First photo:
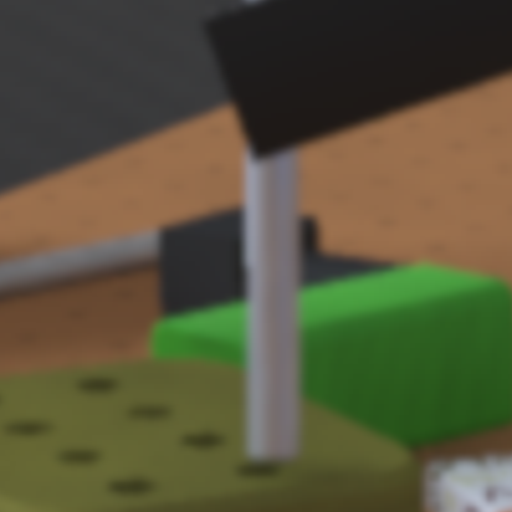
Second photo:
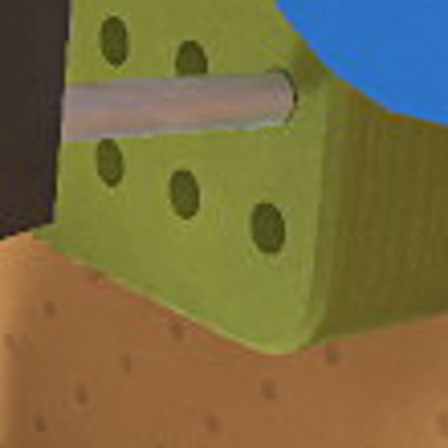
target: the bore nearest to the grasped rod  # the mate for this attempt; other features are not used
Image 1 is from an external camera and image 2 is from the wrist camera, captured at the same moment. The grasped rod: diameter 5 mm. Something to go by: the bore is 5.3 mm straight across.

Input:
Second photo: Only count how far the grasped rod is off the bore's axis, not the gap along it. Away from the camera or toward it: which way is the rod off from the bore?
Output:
toward
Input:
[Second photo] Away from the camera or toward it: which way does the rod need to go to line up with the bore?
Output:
away
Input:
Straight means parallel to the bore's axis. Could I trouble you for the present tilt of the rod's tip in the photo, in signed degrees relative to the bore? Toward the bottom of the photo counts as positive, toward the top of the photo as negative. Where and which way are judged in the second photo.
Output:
+4°
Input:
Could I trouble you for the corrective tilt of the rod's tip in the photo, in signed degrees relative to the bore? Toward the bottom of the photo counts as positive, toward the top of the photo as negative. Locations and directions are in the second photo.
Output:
-4°
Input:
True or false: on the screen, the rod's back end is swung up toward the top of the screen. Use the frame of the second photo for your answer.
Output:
True
